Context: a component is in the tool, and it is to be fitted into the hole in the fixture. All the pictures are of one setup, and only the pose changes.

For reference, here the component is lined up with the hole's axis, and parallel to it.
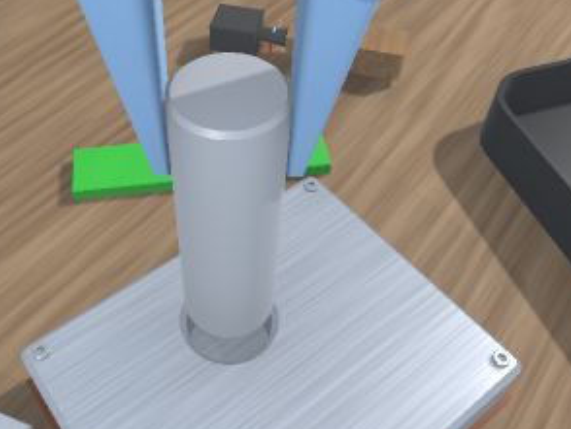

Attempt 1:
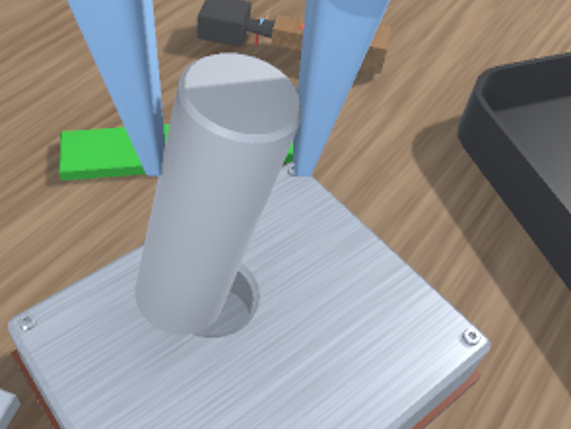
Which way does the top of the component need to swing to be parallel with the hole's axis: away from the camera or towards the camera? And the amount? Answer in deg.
0°
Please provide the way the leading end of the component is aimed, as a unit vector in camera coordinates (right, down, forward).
[-0.21, 0.64, 0.74]

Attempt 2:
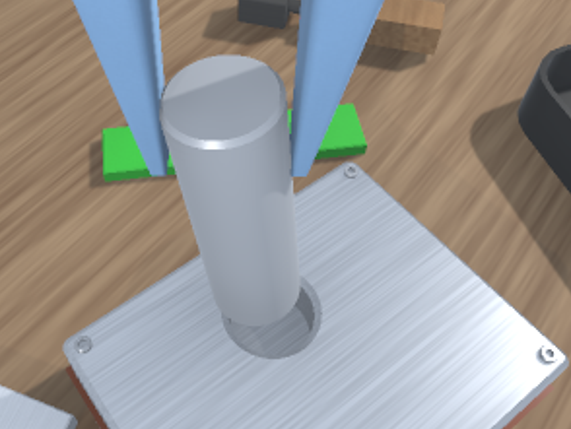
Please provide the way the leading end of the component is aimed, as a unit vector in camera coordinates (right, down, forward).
[0.13, 0.61, 0.79]

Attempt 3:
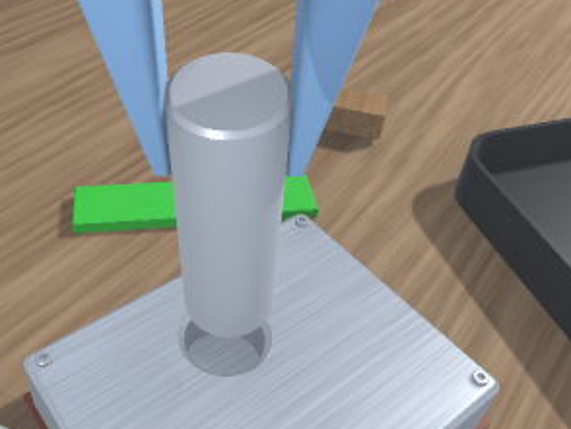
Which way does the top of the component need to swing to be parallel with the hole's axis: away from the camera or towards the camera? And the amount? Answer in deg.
Away, 8°
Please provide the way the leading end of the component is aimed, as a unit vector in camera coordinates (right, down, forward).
[0.01, 0.66, 0.75]

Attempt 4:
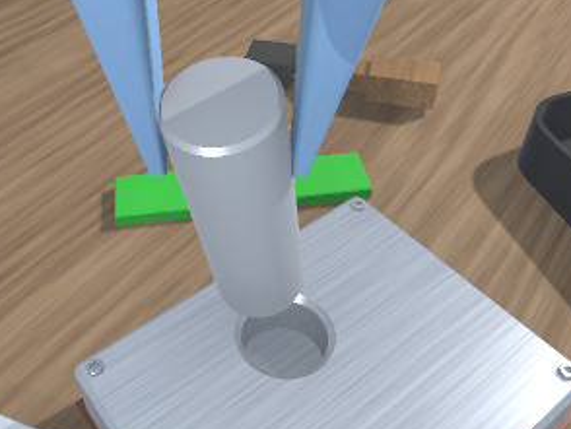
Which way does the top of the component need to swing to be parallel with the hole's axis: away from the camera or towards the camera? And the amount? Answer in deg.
Away, 12°
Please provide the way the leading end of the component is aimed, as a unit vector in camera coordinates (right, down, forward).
[0.14, 0.56, 0.81]
